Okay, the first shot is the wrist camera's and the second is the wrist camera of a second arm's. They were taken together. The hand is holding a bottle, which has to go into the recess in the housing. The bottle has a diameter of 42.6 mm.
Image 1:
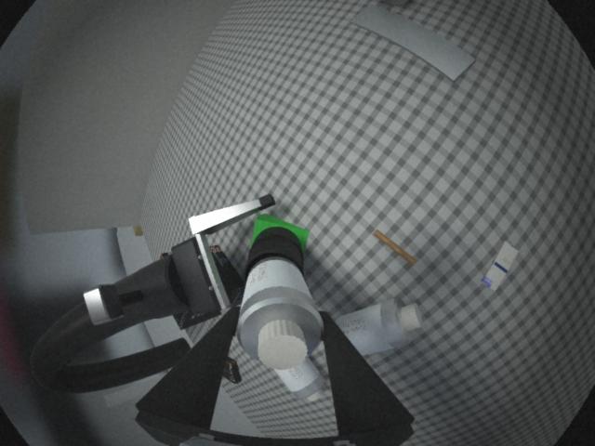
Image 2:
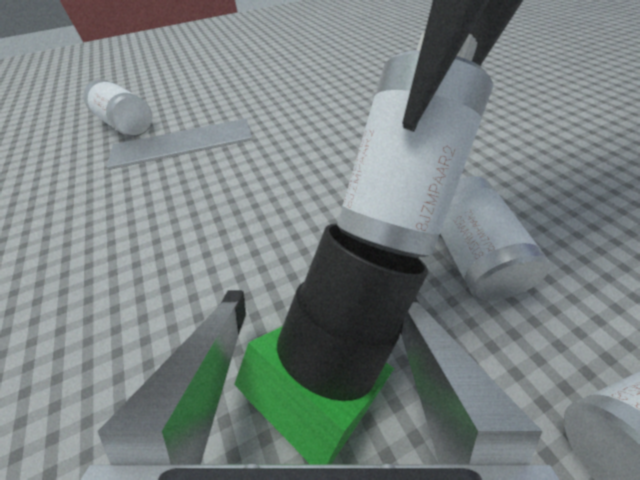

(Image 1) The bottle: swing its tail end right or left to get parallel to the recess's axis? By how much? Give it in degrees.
4 deg left
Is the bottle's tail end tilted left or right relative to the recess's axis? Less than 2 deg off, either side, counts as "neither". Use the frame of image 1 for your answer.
Right
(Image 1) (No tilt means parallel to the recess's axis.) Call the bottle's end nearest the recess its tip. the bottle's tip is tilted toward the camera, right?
no
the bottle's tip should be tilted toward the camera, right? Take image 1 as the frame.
yes
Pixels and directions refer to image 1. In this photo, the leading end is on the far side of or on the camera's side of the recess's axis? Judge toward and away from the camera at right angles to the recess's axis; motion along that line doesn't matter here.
Far side
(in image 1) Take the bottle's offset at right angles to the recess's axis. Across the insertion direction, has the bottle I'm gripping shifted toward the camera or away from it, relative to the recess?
It has shifted away from the camera.
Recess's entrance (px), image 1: [273, 278]
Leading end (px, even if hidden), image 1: [275, 282]
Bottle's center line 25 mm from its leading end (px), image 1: [276, 296]
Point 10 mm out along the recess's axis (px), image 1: [272, 285]
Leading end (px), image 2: [382, 241]
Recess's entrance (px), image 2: [376, 247]
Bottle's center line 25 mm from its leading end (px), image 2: [400, 186]
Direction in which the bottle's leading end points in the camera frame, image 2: [-0.27, 0.94, 0.20]
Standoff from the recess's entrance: 3.0 mm
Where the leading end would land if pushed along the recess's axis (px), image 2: [379, 247]
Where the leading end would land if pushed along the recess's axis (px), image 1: [275, 280]
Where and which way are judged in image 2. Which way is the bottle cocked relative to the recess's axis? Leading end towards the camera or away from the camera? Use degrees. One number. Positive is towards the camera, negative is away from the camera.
6
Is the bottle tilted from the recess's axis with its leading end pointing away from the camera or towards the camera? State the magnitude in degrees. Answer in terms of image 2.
6 deg towards
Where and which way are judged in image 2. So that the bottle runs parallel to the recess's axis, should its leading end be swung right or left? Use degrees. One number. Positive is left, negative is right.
6
